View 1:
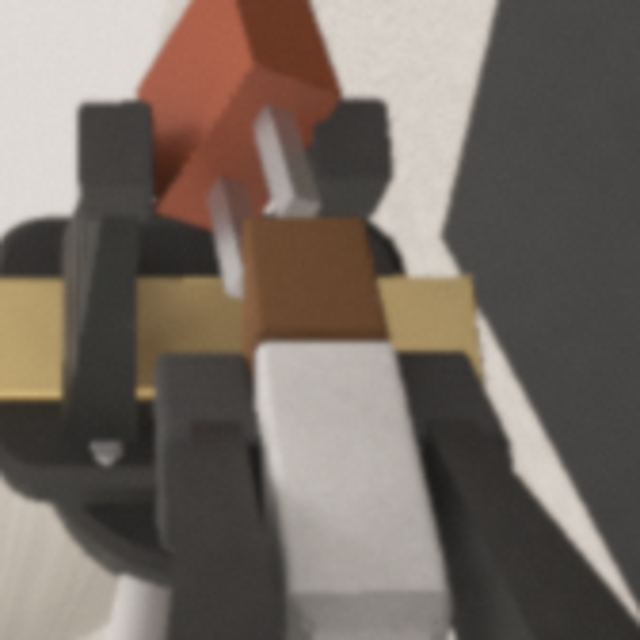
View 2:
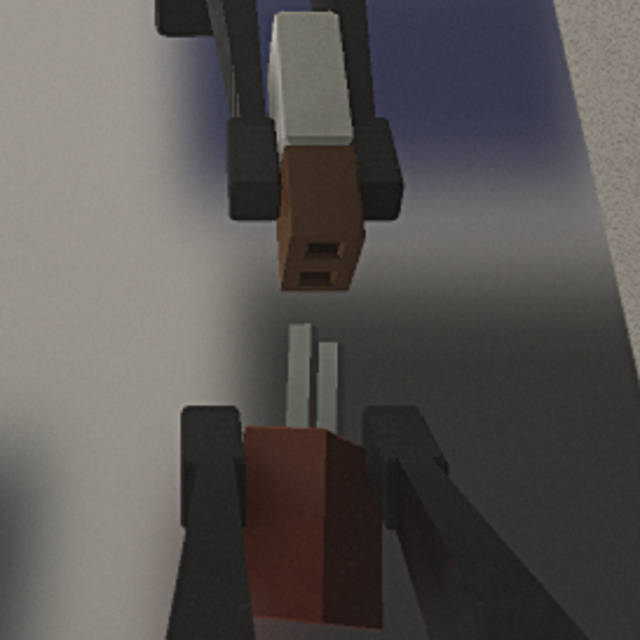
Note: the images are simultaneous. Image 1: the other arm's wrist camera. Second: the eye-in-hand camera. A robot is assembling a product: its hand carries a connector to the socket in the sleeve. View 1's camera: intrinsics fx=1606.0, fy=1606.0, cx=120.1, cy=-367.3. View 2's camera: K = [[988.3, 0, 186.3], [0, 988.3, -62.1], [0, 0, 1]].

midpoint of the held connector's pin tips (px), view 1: (273, 249)
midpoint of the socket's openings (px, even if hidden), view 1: (301, 315)
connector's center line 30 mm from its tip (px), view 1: (229, 79)
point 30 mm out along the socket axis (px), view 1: (274, 148)
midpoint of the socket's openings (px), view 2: (321, 265)
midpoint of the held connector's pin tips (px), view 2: (318, 336)
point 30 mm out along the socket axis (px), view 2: (338, 452)
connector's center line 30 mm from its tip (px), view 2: (313, 547)
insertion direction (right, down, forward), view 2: [0.00, -0.76, 0.65]
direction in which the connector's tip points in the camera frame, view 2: [0.10, -0.83, 0.55]
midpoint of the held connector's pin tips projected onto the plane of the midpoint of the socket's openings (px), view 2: (312, 261)
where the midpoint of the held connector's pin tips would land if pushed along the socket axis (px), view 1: (284, 327)
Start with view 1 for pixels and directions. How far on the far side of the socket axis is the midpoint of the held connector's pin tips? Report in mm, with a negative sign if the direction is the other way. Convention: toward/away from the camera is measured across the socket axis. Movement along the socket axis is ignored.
1.2
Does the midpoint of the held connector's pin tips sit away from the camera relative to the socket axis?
yes
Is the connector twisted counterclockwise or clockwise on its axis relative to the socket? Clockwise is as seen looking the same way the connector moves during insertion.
counterclockwise
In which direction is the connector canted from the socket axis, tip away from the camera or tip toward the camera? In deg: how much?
away, 8°
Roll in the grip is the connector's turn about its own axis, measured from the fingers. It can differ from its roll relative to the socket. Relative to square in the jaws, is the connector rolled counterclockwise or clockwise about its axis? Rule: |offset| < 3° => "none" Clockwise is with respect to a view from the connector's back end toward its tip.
counterclockwise
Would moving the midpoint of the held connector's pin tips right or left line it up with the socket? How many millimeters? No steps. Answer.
right, 1.9 mm
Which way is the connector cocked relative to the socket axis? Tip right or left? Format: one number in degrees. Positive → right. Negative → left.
5
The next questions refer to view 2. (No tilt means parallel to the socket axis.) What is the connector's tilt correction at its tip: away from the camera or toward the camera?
The tip needs 6° away from the camera.
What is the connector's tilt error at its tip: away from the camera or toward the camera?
The tip is off by 6° toward the camera.
